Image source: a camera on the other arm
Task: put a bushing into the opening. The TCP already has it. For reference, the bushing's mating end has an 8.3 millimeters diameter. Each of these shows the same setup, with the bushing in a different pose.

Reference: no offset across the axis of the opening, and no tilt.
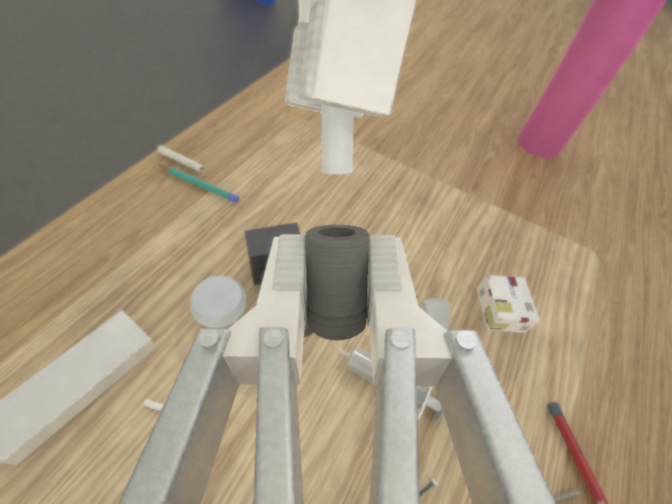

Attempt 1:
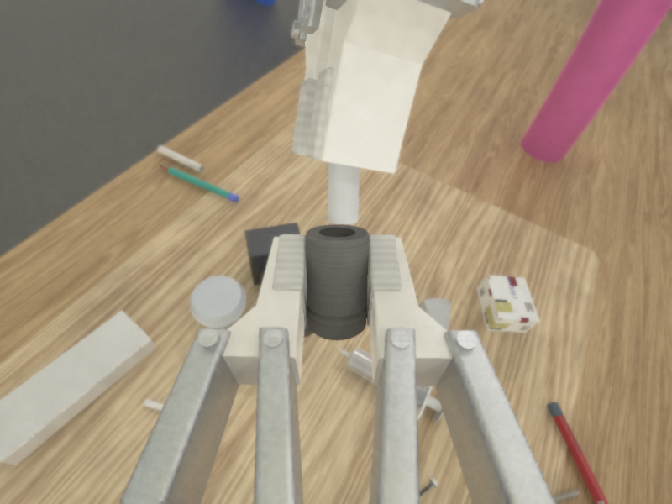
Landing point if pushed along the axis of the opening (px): [343, 233]
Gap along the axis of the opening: 4 mm
